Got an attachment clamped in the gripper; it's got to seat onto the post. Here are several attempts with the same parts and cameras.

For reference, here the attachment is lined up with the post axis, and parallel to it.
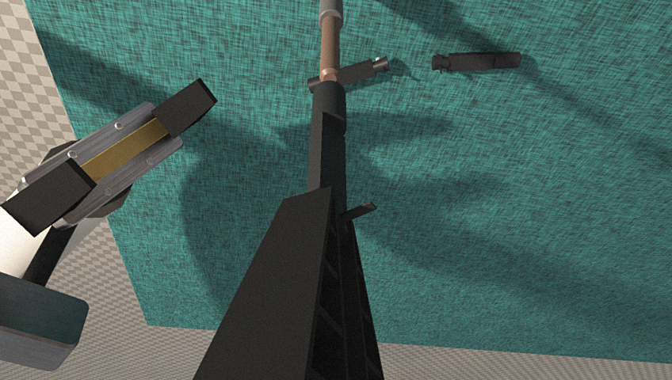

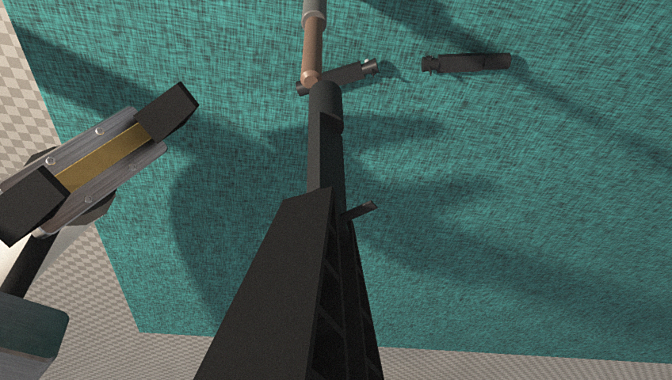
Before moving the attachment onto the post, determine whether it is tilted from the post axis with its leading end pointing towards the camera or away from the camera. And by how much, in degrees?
0.5 degrees towards
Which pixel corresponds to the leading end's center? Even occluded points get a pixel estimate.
(325, 94)
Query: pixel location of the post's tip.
(310, 81)
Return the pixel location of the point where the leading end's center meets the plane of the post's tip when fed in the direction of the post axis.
(325, 86)
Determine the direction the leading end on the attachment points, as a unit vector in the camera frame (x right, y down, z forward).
[-0.03, -0.73, 0.68]
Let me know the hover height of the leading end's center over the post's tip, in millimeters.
6

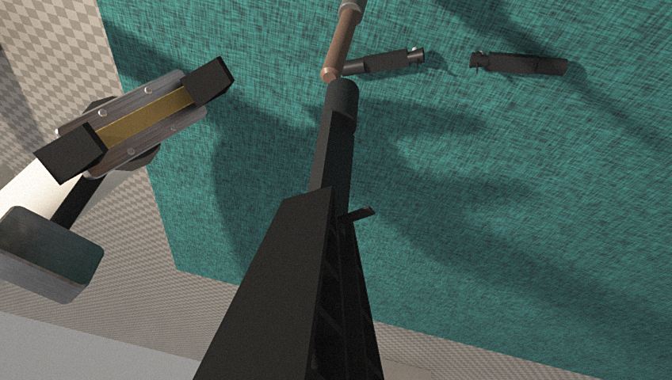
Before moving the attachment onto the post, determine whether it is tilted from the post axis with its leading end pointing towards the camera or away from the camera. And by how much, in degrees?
3.8 degrees away
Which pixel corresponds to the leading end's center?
(342, 91)
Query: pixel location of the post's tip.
(329, 78)
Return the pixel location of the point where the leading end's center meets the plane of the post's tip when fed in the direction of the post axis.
(347, 75)
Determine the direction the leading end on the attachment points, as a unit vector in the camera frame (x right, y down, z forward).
[0.09, -0.75, 0.66]
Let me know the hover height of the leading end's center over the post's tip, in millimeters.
12

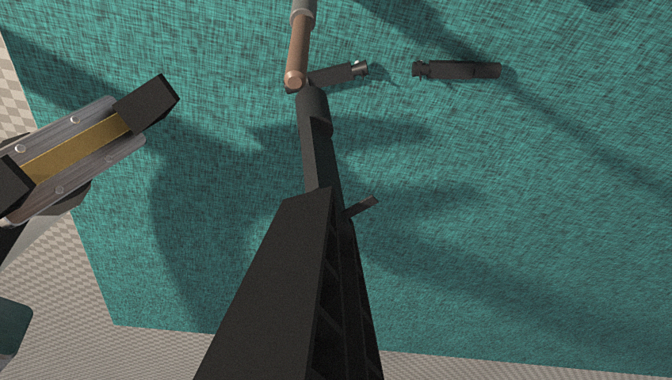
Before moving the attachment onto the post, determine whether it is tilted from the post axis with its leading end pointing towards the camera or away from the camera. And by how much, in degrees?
3.4 degrees away
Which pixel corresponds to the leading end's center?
(311, 100)
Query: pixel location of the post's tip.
(294, 82)
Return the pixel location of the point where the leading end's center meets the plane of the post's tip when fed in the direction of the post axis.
(311, 98)
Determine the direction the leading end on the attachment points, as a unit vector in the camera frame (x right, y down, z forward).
[-0.12, -0.70, 0.71]
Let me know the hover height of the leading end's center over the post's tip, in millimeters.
1

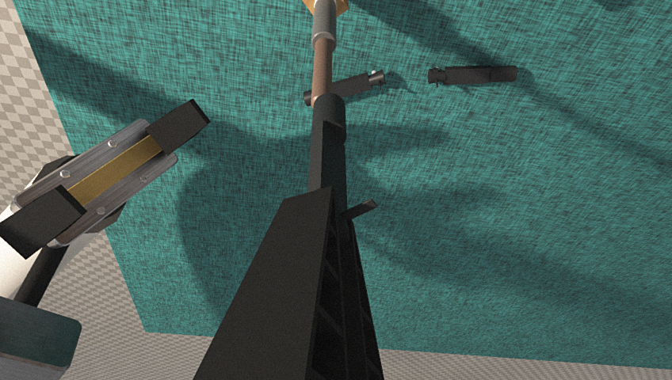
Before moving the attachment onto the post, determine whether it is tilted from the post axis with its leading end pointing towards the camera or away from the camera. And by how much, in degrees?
5.1 degrees away
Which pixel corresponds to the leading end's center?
(329, 106)
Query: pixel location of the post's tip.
(321, 106)
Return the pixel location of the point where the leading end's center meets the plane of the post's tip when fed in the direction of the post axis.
(329, 103)
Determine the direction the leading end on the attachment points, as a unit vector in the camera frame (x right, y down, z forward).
[-0.01, -0.67, 0.74]
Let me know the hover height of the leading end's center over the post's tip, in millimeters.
2

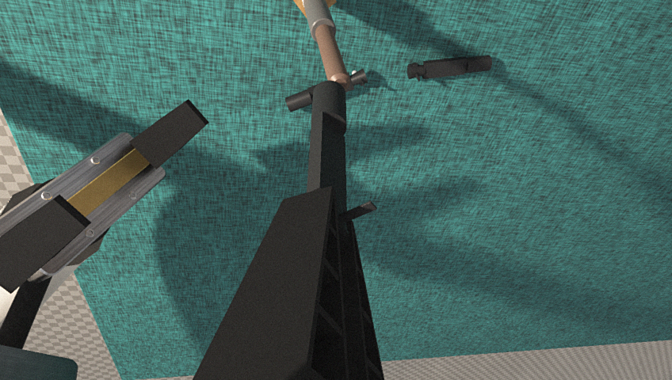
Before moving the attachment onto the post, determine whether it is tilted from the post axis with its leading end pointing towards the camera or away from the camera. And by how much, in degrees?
1.1 degrees towards
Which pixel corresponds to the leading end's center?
(329, 94)
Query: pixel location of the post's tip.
(340, 85)
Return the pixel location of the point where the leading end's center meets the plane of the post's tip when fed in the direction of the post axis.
(328, 90)
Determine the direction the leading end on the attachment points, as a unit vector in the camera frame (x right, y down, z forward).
[0.00, -0.73, 0.68]
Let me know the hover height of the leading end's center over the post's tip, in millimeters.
3

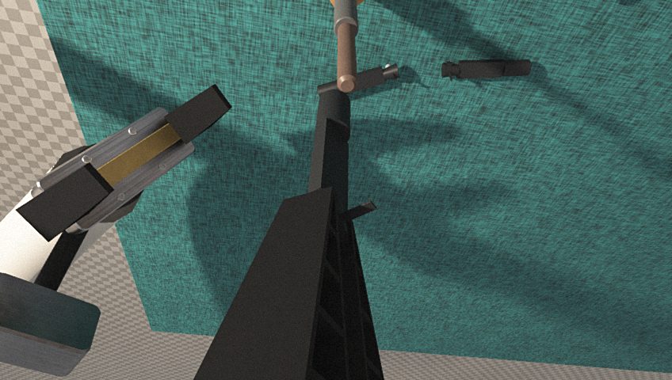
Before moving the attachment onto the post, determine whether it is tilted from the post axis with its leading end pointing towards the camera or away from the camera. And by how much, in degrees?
2.8 degrees away
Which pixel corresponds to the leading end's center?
(334, 103)
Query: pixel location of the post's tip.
(347, 85)
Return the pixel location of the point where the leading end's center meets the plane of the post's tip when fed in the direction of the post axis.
(334, 90)
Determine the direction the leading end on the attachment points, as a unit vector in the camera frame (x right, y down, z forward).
[0.03, -0.69, 0.73]
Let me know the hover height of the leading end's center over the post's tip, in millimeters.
10

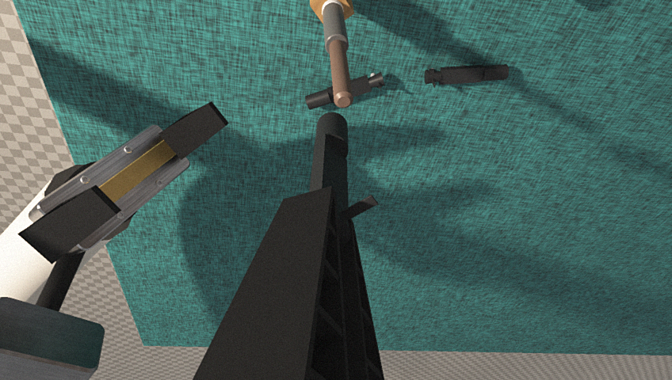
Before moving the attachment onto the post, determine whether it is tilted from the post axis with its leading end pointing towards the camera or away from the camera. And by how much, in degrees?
12.0 degrees away
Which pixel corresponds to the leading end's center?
(332, 126)
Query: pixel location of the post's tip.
(343, 101)
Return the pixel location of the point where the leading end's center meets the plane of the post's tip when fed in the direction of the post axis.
(330, 107)
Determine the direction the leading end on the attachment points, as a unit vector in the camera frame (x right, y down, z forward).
[0.01, -0.56, 0.83]
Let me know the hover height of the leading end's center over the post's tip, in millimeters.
15
